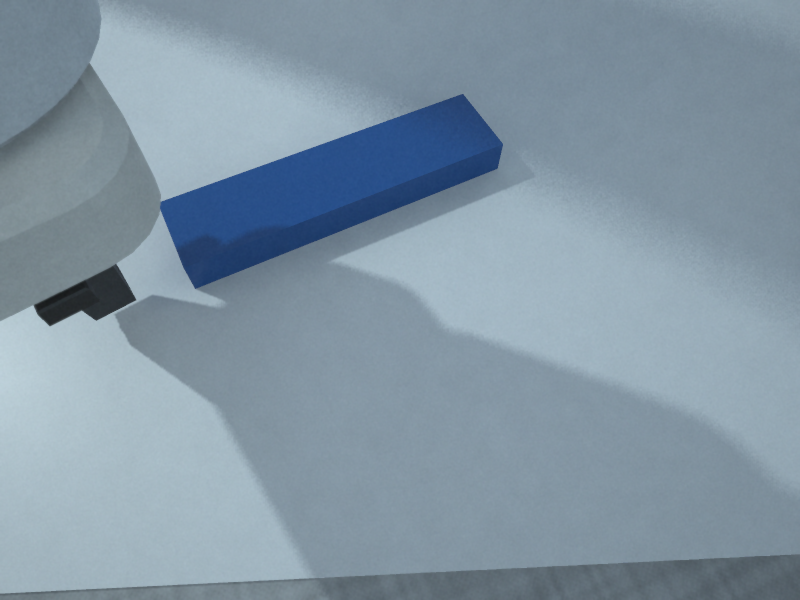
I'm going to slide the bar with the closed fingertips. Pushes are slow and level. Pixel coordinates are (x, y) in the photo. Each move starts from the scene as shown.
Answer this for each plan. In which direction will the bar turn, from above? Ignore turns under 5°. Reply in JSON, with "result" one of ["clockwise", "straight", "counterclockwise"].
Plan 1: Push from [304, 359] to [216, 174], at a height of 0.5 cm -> {"result": "clockwise"}
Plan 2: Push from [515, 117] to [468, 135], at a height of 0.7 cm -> {"result": "straight"}
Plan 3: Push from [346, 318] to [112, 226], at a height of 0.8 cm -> {"result": "clockwise"}
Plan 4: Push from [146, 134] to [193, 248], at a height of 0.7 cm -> {"result": "counterclockwise"}
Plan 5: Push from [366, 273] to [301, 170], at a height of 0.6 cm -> {"result": "clockwise"}
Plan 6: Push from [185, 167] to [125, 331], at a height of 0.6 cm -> {"result": "counterclockwise"}
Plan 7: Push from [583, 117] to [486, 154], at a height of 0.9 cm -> {"result": "straight"}
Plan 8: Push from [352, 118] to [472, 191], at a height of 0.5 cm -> {"result": "clockwise"}
